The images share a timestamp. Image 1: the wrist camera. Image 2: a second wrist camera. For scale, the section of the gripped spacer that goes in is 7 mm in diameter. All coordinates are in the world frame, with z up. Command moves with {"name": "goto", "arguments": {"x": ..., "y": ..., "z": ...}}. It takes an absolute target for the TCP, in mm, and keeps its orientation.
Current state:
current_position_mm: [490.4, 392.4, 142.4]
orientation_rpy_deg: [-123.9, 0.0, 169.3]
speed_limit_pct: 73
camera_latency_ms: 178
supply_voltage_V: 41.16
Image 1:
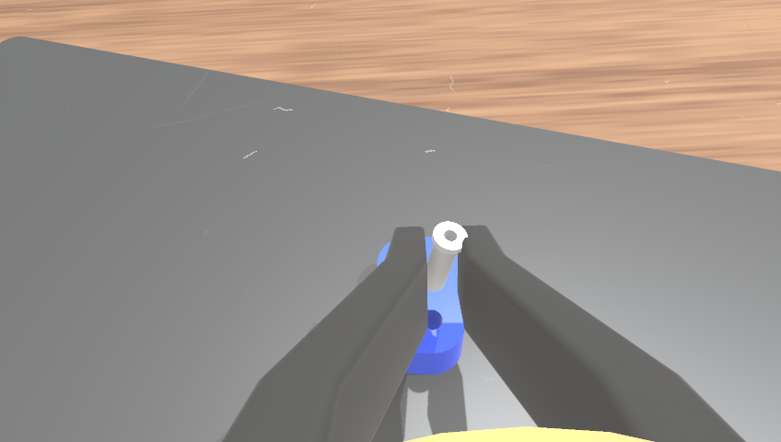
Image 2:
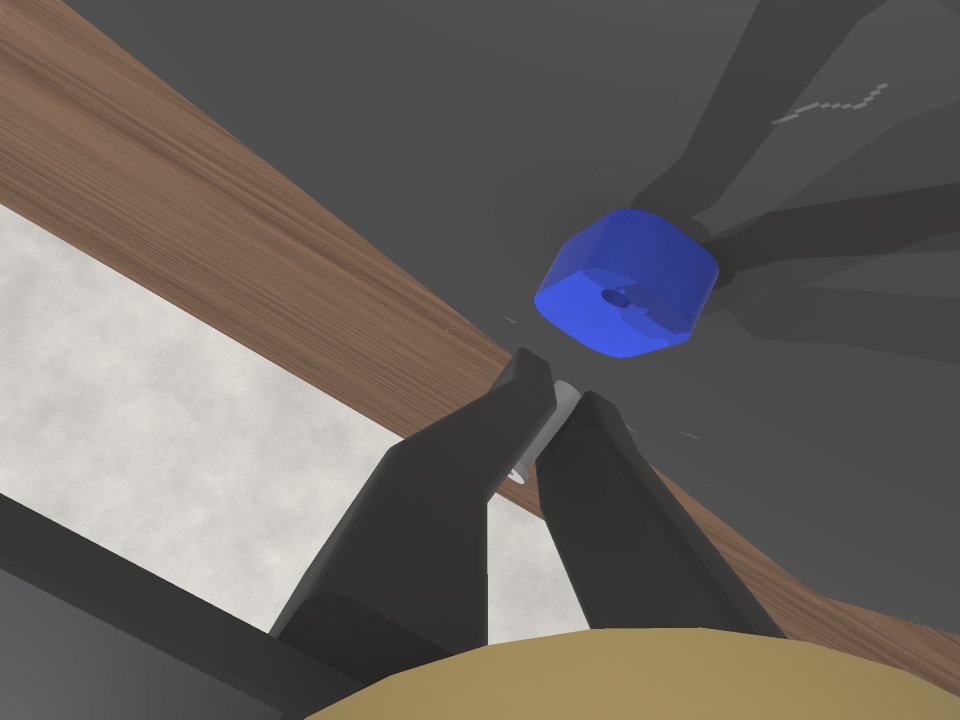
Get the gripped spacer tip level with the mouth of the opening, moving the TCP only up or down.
{"name": "goto", "arguments": {"x": 490.4, "y": 392.4, "z": 116.3}}

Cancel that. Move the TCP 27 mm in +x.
{"name": "goto", "arguments": {"x": 517.4, "y": 392.4, "z": 142.4}}
